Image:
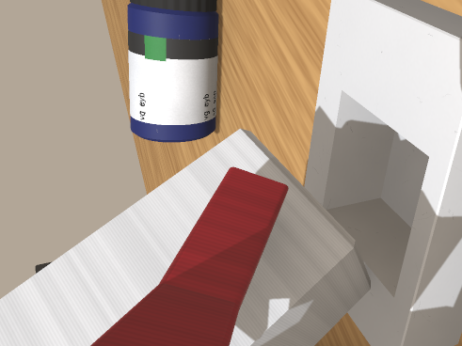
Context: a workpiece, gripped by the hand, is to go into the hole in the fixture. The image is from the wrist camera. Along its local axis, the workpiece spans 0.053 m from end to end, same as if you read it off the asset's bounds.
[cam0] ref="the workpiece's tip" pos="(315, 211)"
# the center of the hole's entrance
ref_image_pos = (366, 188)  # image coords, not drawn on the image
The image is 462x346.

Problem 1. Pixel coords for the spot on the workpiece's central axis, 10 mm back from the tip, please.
(276, 245)
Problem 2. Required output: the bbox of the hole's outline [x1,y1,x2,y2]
[321, 90, 429, 297]
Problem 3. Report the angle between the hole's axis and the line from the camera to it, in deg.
59°
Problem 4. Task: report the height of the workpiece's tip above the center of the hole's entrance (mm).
12 mm
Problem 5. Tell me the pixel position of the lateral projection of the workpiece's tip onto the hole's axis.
(317, 197)
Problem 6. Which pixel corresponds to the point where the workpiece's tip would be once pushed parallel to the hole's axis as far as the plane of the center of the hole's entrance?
(364, 201)
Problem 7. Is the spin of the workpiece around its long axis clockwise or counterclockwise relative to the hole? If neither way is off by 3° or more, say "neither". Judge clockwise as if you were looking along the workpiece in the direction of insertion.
clockwise
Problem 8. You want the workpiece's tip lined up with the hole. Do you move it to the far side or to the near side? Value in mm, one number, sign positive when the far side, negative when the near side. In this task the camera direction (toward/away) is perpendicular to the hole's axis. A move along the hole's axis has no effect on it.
-2
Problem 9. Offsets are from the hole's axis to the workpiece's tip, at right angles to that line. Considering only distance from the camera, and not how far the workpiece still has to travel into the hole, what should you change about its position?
Move it closer to the camera
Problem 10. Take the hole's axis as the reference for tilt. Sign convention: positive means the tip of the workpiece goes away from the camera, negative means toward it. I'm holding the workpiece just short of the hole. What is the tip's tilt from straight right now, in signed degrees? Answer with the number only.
-18
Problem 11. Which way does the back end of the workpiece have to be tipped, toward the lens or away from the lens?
Toward the lens
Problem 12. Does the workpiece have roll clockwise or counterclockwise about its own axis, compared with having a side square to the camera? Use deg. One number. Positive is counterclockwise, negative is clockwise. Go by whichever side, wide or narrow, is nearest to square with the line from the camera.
23
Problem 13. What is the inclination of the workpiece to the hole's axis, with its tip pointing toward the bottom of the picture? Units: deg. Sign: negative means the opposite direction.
-30
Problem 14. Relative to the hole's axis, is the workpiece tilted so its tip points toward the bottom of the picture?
no
